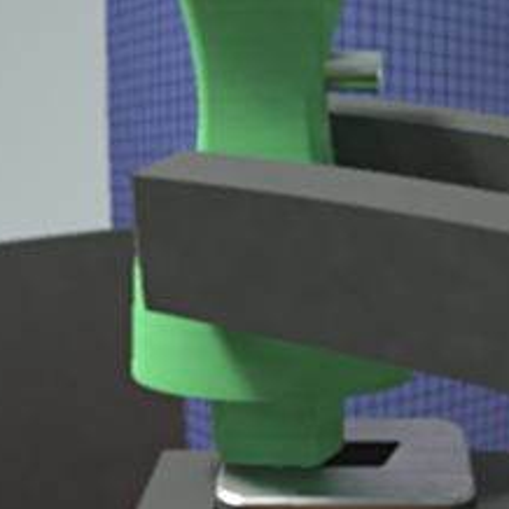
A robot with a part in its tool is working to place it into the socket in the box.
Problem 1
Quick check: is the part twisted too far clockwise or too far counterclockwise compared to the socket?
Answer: clockwise
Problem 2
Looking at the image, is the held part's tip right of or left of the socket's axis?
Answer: left
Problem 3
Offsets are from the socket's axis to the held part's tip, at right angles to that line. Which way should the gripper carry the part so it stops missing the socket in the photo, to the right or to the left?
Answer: It should carry it to the right.
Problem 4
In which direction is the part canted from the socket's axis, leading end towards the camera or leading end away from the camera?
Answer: towards
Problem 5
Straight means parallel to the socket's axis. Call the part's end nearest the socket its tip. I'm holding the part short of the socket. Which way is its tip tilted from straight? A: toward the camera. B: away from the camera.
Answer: A
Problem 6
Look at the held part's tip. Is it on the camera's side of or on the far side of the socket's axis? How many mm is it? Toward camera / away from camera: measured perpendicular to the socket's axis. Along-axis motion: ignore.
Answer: camera's side, 0.9 mm
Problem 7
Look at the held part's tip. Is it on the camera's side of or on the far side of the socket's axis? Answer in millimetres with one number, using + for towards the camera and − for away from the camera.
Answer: 0.9
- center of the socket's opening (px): (333, 453)
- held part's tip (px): (273, 454)
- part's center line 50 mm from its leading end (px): (265, 150)
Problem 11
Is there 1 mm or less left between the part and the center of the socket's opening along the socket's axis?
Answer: yes
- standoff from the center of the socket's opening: 0.7 mm
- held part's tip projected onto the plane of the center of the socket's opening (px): (273, 457)
